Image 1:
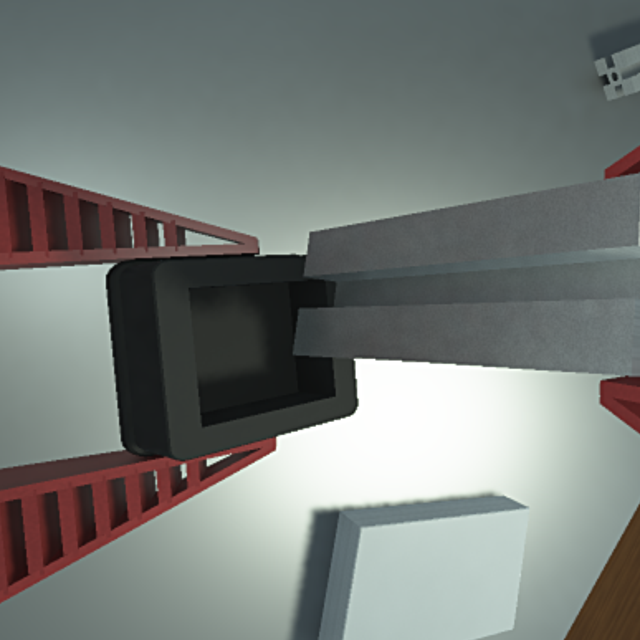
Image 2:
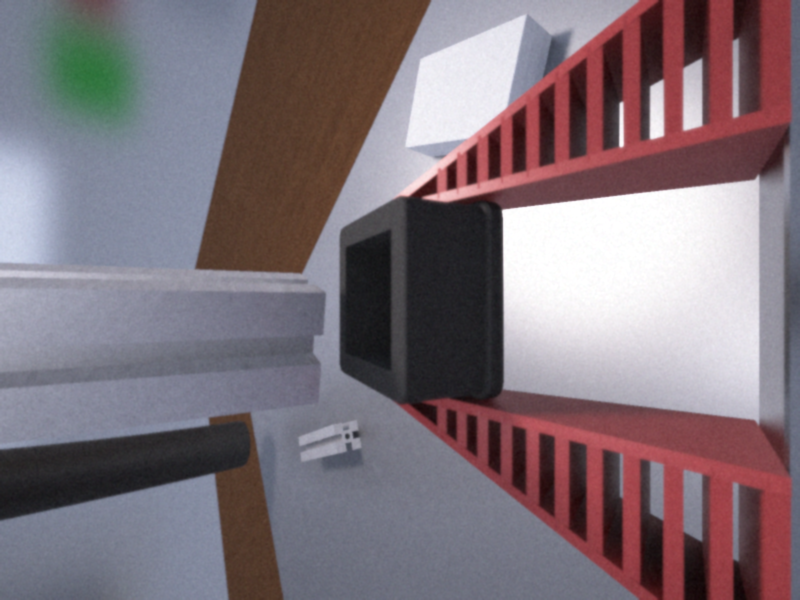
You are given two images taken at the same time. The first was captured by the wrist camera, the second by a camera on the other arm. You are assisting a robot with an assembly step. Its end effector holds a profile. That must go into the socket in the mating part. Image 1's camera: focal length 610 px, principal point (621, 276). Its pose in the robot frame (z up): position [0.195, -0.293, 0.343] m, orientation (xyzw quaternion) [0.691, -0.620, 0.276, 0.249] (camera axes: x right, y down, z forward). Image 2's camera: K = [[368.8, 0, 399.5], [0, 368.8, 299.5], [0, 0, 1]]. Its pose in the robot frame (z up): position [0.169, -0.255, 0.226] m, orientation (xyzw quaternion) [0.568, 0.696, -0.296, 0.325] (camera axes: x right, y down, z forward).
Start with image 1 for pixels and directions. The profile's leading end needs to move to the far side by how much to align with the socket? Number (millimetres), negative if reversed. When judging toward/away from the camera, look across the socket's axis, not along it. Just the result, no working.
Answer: -17
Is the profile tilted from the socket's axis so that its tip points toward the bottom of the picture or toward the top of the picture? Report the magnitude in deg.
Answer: 0 degrees
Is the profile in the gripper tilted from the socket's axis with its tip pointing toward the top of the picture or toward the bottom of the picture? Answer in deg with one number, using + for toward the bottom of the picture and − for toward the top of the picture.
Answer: 0
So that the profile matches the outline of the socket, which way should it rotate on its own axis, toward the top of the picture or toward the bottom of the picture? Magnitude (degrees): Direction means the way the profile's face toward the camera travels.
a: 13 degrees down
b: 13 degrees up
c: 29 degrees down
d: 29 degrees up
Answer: a
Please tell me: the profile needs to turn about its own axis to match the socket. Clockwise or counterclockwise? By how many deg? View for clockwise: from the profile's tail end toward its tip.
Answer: counterclockwise, 13 degrees
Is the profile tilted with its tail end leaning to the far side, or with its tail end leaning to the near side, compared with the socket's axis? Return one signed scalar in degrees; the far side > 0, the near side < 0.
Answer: -1
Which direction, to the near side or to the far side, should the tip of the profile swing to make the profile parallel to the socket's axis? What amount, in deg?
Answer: near side, 1 degree
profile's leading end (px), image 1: (359, 300)
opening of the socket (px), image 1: (268, 347)
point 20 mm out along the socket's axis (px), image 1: (310, 348)
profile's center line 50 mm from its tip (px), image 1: (487, 294)
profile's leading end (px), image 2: (308, 332)
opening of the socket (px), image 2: (365, 299)
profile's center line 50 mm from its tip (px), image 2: (90, 340)
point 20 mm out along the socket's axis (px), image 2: (285, 299)
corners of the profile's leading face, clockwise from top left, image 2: (299, 273), (326, 292), (318, 403), (294, 361)
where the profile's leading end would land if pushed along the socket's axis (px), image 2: (342, 331)
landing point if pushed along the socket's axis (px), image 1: (337, 301)
